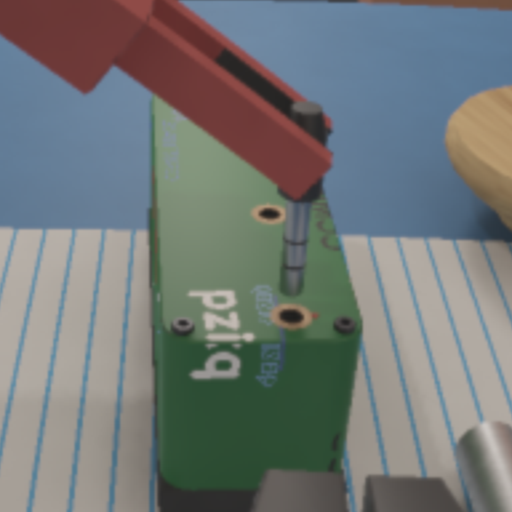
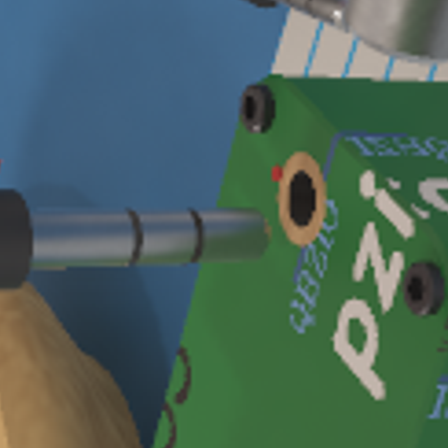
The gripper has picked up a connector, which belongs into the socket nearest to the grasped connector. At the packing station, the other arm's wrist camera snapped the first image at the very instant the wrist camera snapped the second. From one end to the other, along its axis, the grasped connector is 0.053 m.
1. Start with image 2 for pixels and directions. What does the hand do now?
Shift the connector 4 mm toward the top of the picture and 3 mm toward the viewer. Then guide it straight in.
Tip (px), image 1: (290, 292)
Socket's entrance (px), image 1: (291, 316)
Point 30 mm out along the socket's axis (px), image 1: (300, 216)
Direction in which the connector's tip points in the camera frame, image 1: [-0.04, 0.79, 0.62]
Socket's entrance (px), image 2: (301, 199)
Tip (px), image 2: (261, 234)
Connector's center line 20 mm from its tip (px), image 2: (100, 237)
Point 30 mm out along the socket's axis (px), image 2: (57, 201)
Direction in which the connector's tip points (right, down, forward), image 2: [0.73, -0.03, 0.68]
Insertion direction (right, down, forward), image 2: [0.73, -0.03, 0.68]
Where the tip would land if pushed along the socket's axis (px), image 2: (291, 233)
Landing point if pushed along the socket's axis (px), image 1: (289, 305)

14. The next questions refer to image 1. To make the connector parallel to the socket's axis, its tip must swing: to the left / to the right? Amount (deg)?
0°
